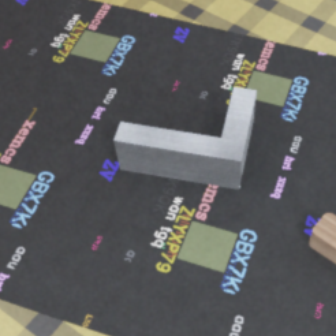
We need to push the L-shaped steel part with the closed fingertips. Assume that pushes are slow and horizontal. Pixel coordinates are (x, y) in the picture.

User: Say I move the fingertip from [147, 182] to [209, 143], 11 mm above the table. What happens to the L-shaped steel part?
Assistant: It slides, and turns clockwise by about 25° (seen from above).
